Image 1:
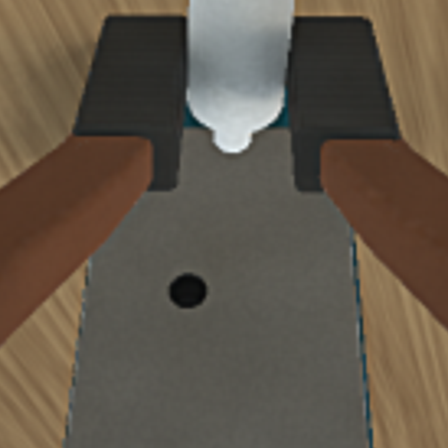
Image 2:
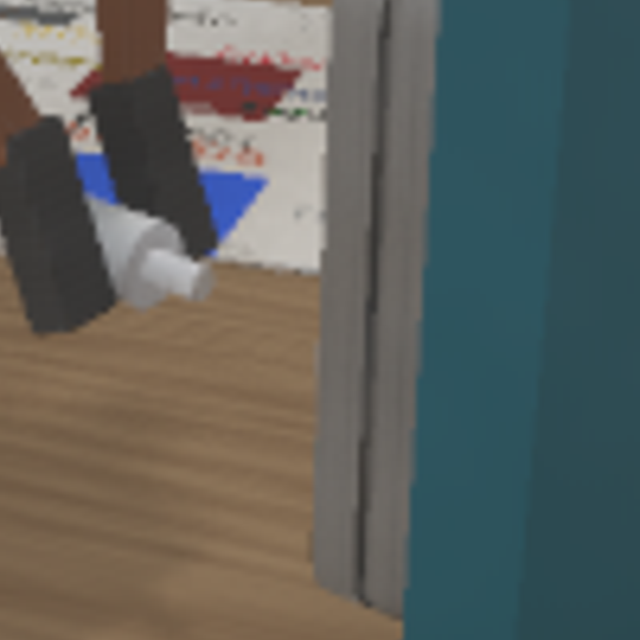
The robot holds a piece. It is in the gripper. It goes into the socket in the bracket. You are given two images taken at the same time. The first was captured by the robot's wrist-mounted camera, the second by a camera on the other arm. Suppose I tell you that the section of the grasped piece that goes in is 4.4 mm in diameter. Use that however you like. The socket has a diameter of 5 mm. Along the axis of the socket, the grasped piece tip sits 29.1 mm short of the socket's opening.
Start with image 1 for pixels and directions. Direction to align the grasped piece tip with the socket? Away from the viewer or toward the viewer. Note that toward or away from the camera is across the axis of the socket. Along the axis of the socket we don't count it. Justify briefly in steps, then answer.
Image 1: leading end at (232, 138), socket at (187, 290)
Image 2: leading end at (203, 284), socket at (384, 353)
Let g be the gap along the axis, d the offset away from image 1's camera, and s the offset to the right in image 1
s ≈ 5.8 mm
In image 1 it looks 16.5 mm out along the axis: 0.5 g + 0.86 d - 0.03 s = 16.5
In image 2 it looks 23.0 mm out along the axis: 0.89 g - 0.23 d - 0.4 s = 23.0
Solving: g = 29.1 mm, d = 2.5 mm
=> toward
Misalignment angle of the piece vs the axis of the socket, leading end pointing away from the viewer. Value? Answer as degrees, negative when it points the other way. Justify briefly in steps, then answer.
If it were straight, the piece would be seen about 38° from end-on
It's seen about 38° from end-on
Its tail end leans 38 - 38 = 0°
=> 0
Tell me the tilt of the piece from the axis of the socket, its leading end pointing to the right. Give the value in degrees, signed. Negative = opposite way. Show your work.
Leading end at (232, 138)
20 mm back along its center line: (240, 20)
If it were straight, that would be at (233, 20)
The difference has a component of 7.2 px to the right
At about 9.46 px/mm, that's 7.2 / 9.46 = 0.8 mm
Its tail end leans asin(0.8 / 20) = 2° that way, so its leading end points to the left
=> -2
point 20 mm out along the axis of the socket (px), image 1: (184, 202)
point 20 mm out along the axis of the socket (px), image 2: (237, 303)
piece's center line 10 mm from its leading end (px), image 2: (139, 261)
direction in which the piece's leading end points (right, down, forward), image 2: [0.81, 0.31, -0.51]
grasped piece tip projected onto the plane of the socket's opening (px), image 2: (410, 355)
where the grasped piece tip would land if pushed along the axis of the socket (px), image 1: (231, 272)
